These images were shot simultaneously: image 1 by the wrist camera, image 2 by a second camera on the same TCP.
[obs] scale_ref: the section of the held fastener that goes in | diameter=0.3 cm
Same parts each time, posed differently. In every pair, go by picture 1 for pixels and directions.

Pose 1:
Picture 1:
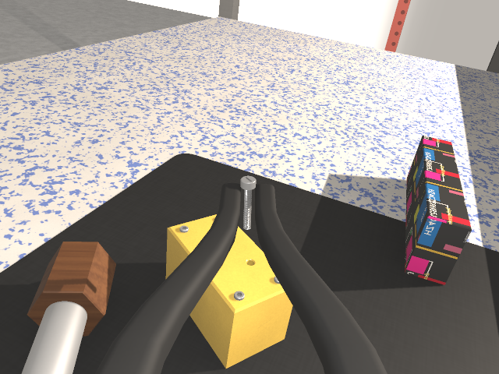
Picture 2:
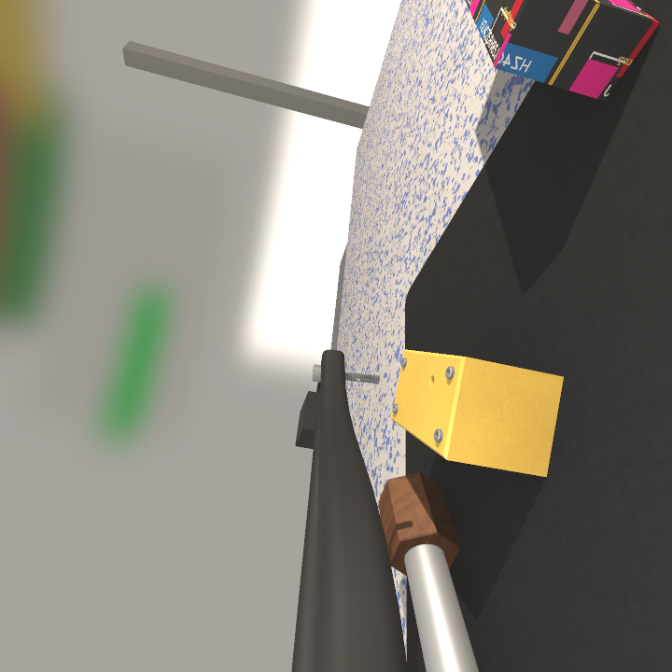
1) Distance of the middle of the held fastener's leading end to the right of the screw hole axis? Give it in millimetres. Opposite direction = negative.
-3.6
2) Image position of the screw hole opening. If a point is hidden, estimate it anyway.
[250, 262]
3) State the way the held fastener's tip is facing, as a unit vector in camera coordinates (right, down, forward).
[-0.02, 0.86, 0.51]

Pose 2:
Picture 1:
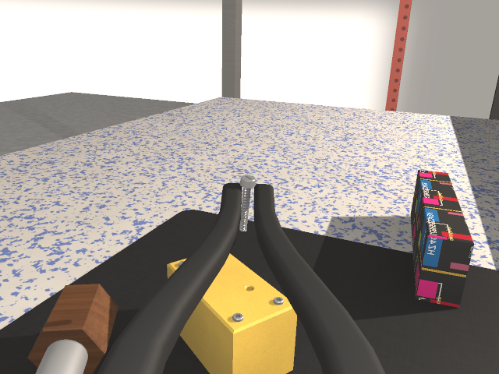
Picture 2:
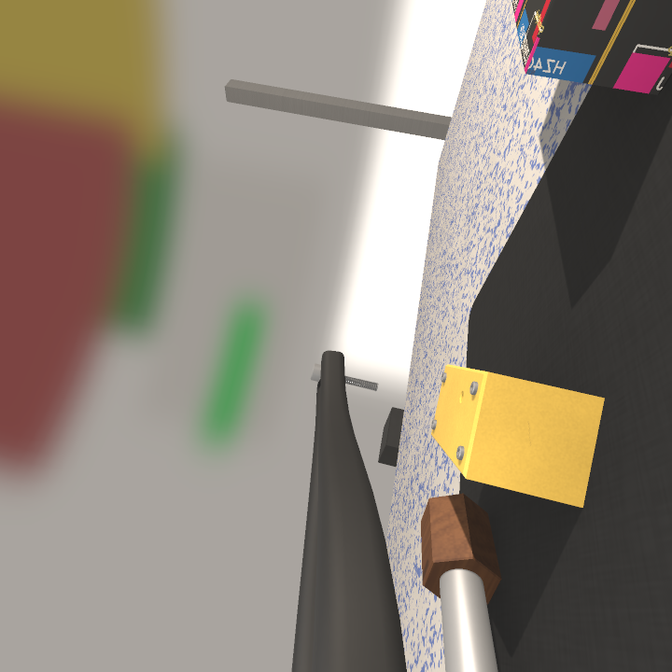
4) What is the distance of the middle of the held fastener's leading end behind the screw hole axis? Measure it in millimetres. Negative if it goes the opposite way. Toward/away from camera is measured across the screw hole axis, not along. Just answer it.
-1.0
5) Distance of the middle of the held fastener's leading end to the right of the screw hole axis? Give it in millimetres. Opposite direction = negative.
-3.2
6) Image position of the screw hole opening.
[249, 288]
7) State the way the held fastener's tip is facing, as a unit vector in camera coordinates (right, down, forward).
[-0.09, 0.91, 0.40]

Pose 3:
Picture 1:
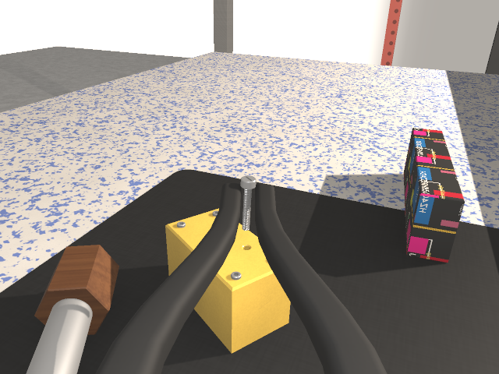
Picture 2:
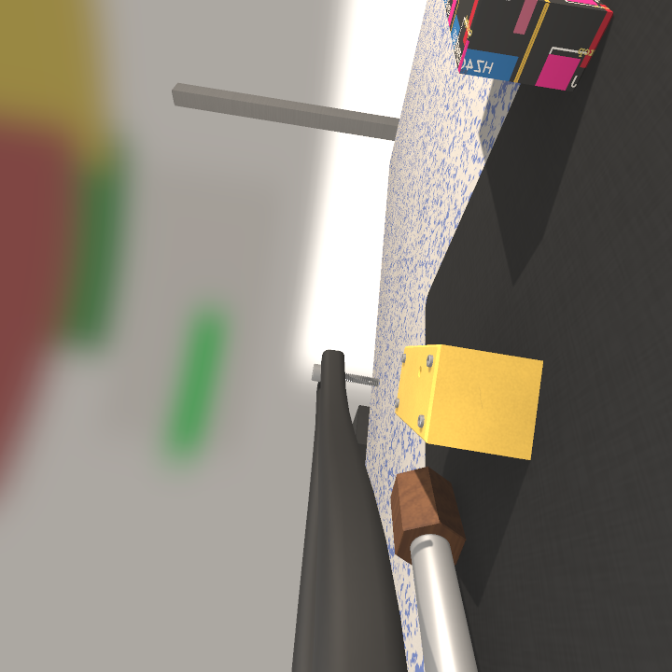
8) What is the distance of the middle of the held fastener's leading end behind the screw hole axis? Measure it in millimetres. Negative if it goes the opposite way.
-8.9
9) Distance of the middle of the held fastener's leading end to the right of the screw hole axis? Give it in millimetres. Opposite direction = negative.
-0.5
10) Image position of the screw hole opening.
[246, 247]
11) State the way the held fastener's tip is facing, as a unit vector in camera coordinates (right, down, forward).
[-0.05, 0.88, 0.47]

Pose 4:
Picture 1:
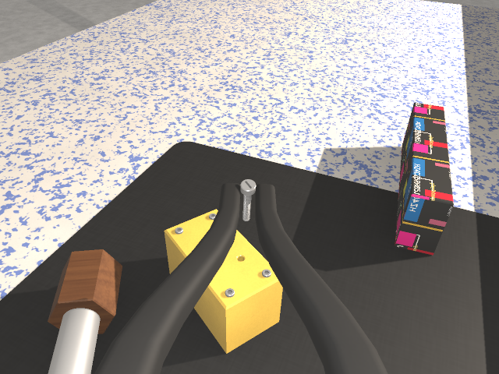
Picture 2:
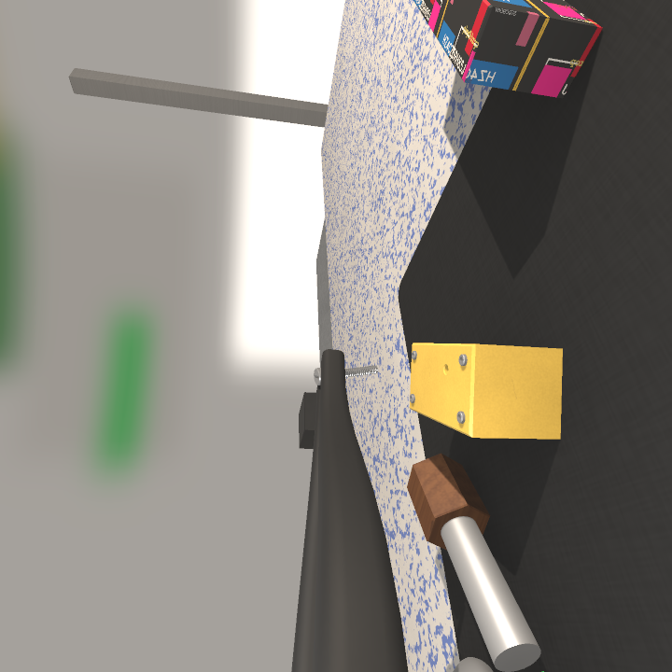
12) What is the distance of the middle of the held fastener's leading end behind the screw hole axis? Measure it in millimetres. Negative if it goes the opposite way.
-4.2
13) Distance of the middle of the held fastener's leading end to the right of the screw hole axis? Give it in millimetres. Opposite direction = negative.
2.1
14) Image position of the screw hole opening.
[240, 258]
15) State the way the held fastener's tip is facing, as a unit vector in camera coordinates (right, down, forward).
[-0.04, 0.62, 0.79]

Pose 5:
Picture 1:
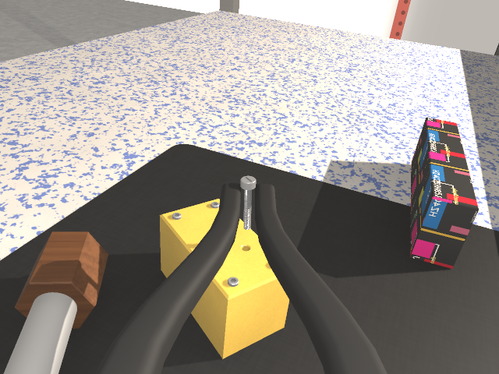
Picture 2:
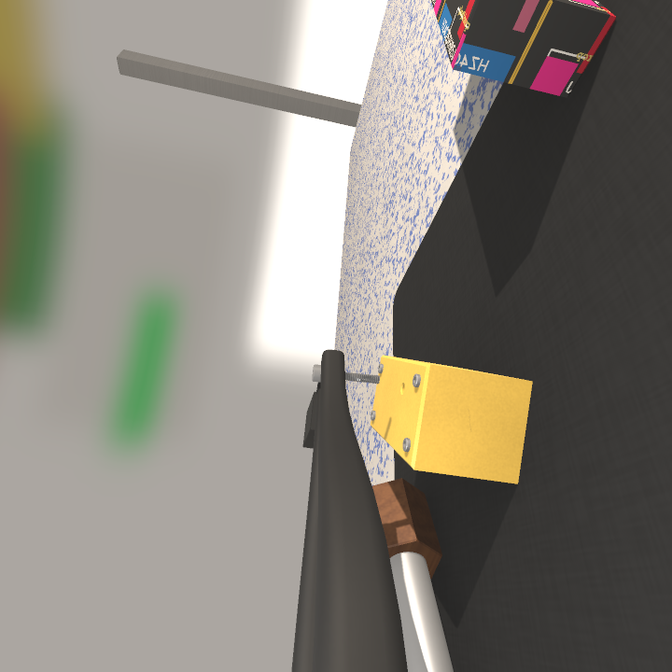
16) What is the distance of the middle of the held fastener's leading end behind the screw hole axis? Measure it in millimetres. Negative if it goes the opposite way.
2.8
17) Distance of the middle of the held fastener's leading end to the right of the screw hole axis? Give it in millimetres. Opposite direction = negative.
-0.3
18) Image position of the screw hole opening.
[245, 247]
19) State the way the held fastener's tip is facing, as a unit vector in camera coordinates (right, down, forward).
[-0.02, 0.86, 0.51]

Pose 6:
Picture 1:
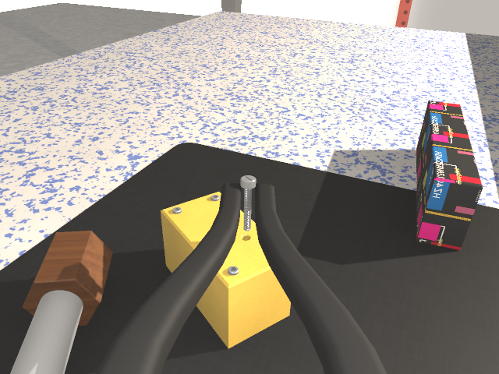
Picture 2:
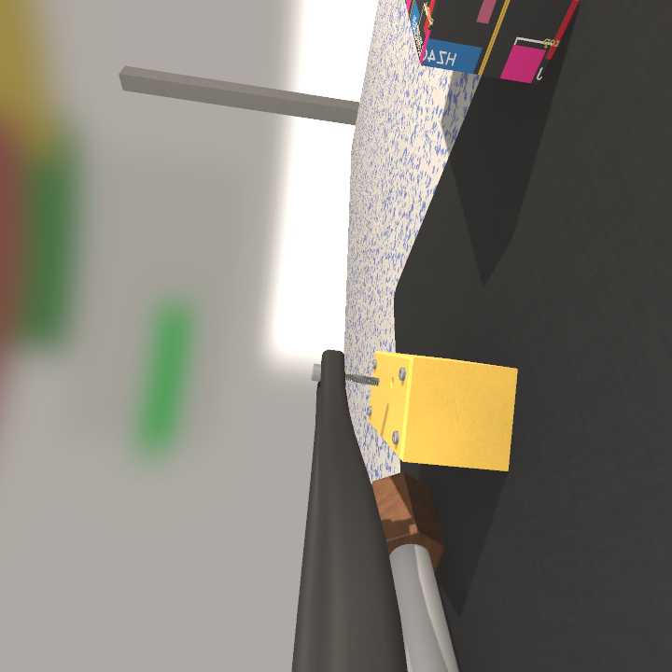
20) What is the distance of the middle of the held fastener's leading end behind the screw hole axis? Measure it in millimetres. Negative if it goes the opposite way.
-0.9
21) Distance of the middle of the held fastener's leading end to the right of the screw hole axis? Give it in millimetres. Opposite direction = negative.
0.4
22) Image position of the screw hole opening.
[245, 237]
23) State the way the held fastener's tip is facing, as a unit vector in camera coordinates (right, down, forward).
[-0.02, 0.89, 0.45]
